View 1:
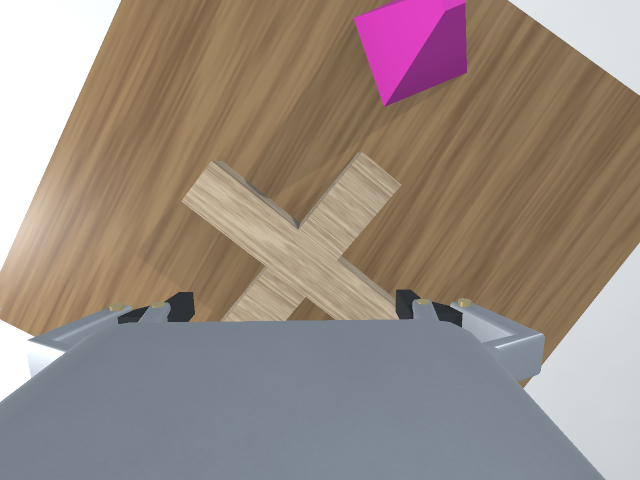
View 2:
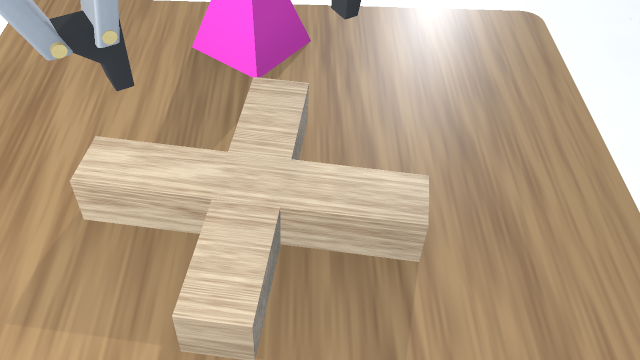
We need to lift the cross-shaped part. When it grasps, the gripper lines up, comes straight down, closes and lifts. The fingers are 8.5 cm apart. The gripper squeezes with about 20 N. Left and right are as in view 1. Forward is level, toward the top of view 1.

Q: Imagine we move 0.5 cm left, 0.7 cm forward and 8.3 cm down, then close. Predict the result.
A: It's held firmly, and lifts cleanly.

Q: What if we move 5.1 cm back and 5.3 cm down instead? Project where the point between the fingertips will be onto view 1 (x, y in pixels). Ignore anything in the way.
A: (301, 350)

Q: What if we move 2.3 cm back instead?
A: (295, 351)

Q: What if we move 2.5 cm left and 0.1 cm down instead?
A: (237, 301)
